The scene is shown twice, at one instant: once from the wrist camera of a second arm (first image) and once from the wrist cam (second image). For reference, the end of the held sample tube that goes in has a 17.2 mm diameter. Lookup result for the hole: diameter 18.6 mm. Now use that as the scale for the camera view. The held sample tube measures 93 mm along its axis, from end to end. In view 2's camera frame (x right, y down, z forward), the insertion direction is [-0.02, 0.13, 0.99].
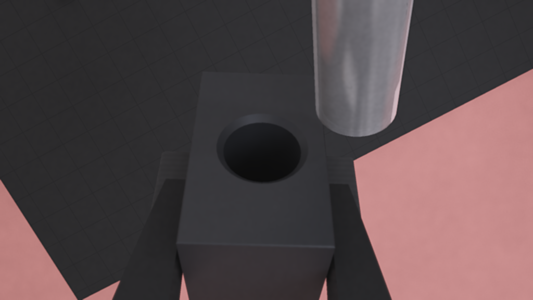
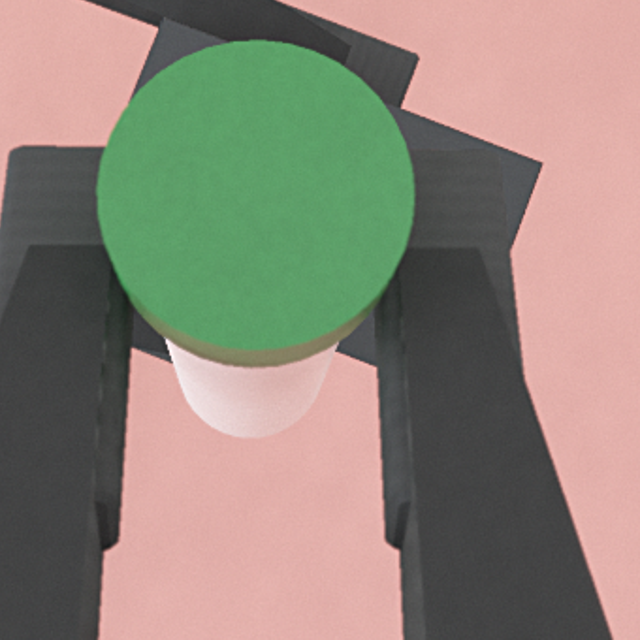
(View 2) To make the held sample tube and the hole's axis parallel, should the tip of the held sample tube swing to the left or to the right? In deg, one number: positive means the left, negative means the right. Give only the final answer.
-2
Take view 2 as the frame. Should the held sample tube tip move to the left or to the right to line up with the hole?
Right
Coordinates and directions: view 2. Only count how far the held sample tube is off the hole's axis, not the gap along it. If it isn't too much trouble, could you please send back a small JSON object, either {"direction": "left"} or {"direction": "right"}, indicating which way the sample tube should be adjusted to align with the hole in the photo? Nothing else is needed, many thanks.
{"direction": "right"}
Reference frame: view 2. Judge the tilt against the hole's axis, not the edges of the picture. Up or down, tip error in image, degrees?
Down 8°
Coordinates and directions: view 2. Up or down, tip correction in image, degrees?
Up 8°
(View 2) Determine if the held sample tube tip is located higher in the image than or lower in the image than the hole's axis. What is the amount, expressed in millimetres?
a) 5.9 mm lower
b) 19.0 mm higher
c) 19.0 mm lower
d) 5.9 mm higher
c
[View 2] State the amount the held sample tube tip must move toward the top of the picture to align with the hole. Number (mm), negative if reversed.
19.0
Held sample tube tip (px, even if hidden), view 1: [355, 109]
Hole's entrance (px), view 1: [262, 146]
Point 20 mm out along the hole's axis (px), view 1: [265, 82]
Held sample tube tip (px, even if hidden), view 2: [251, 364]
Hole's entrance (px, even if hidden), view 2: [304, 210]
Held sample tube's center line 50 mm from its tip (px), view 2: [253, 297]
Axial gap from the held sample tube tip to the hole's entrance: 12.1 mm
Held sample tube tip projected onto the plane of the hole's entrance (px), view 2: [254, 362]
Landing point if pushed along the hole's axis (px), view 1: [346, 145]
